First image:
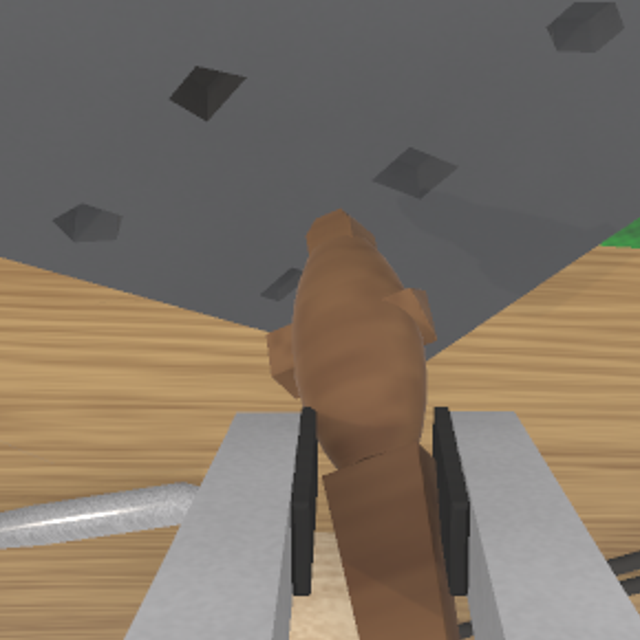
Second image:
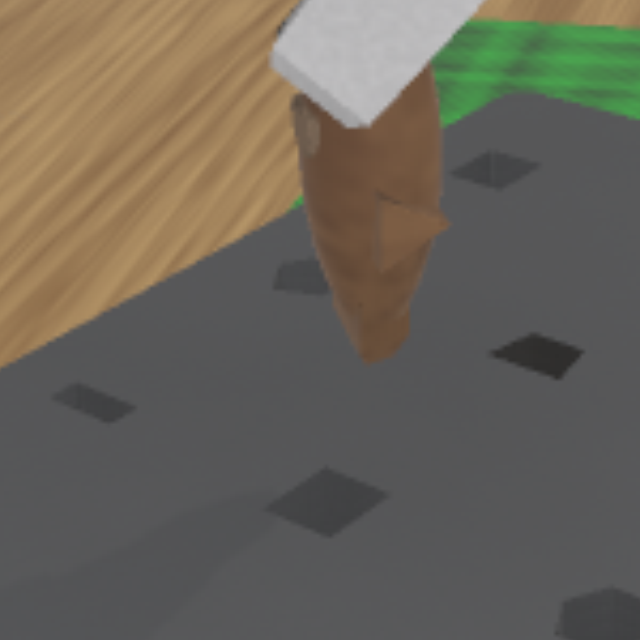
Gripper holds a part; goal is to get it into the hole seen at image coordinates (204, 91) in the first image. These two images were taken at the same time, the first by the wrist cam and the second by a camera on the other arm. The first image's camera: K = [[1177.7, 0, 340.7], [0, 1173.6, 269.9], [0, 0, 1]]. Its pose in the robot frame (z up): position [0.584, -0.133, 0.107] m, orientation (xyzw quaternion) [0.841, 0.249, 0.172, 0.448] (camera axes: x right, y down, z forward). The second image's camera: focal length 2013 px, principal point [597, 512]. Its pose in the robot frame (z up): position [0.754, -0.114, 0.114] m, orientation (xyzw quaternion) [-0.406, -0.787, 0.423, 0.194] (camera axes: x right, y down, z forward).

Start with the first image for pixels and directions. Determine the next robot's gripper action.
Swing the part's tail end 4 deg to the left and 6 deg further from the camera, pivoting on its tip. Turn it 30 deg anticlockwise, as seen from its tail end. Shift the part 13.4 mm to the left and 12.7 mm nearer to the camera. Then guide it straight in.

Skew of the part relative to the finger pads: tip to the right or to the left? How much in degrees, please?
8 deg left

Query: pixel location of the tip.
[333, 220]

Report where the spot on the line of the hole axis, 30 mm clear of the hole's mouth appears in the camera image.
[205, 336]

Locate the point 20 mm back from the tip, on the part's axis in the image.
[360, 366]

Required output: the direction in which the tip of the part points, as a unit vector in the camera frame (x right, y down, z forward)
[-0.14, -0.77, 0.62]

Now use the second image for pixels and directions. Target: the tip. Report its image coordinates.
[372, 348]

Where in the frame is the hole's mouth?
[540, 354]

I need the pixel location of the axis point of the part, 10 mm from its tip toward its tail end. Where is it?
[371, 246]

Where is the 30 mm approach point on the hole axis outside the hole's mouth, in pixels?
[521, 39]

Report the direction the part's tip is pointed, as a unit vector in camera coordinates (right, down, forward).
[-0.06, 0.77, 0.63]

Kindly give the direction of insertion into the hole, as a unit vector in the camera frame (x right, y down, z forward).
[0.04, 0.82, 0.57]

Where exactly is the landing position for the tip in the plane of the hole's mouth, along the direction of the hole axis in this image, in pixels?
[382, 433]

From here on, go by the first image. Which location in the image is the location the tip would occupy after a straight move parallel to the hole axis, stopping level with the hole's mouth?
[328, 160]

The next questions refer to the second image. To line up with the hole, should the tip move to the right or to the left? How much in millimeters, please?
14.6 mm right
